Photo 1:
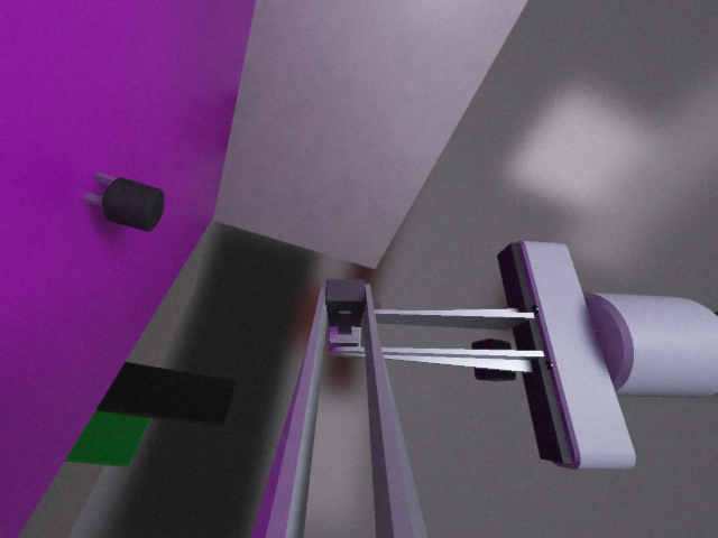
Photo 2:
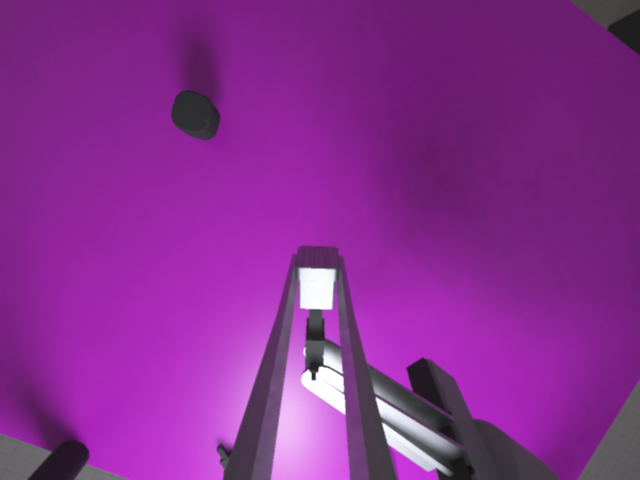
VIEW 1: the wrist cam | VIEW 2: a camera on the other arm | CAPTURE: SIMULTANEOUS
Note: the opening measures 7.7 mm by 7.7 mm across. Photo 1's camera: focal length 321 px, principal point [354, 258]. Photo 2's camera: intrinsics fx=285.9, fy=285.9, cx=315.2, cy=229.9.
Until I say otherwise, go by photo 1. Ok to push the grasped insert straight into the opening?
Yes. It's lined up and straight, so push it straight in.
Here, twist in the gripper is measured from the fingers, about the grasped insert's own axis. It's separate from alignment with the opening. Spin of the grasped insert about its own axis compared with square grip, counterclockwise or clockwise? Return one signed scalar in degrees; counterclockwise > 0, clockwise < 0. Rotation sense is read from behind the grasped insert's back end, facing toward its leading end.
0
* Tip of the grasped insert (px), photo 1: [344, 325]
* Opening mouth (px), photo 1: [344, 327]
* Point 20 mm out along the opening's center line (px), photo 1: [344, 317]
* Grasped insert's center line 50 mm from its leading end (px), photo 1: [345, 293]
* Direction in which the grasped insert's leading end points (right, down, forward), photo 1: [-0.03, 0.45, 0.89]
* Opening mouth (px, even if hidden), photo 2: [316, 297]
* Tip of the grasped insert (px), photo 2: [316, 305]
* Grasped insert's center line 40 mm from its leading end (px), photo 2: [314, 360]
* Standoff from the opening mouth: 5.5 mm
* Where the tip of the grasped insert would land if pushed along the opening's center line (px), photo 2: [316, 297]
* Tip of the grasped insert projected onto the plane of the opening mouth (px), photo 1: [344, 327]
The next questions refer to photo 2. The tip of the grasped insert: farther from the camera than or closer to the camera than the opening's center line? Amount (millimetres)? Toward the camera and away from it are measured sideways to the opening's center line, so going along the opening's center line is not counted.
0.0 mm
